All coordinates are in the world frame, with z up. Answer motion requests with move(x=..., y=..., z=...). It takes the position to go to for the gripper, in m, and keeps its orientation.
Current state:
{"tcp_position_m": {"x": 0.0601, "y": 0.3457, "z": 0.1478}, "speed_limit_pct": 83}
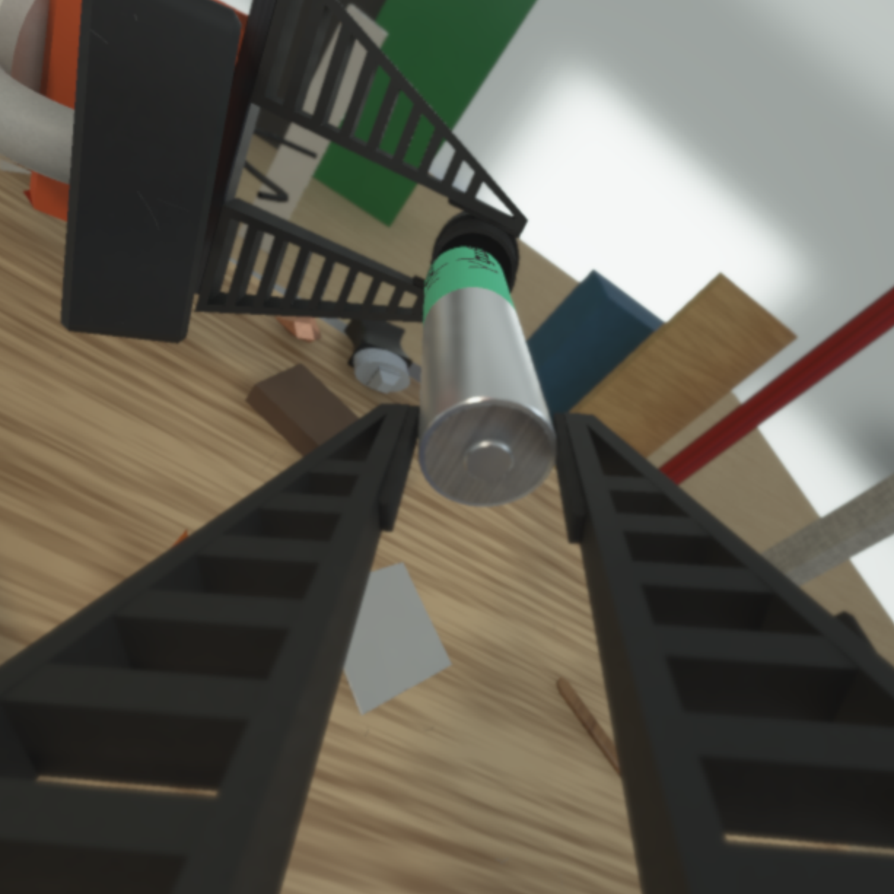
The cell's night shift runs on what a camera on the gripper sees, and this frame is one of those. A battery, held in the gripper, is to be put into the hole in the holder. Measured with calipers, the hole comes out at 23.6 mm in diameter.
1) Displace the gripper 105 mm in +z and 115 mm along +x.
move(x=0.1751, y=0.3457, z=0.2528)
